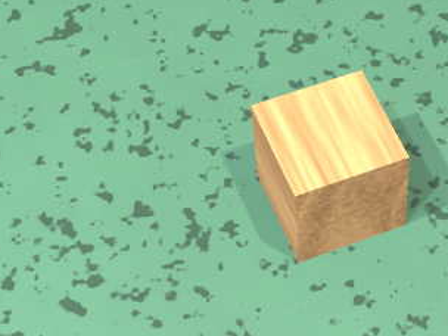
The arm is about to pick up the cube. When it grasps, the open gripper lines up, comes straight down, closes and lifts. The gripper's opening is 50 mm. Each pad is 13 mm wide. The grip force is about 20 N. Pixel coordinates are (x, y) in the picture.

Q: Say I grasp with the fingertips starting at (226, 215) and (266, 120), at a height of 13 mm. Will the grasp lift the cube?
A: No.
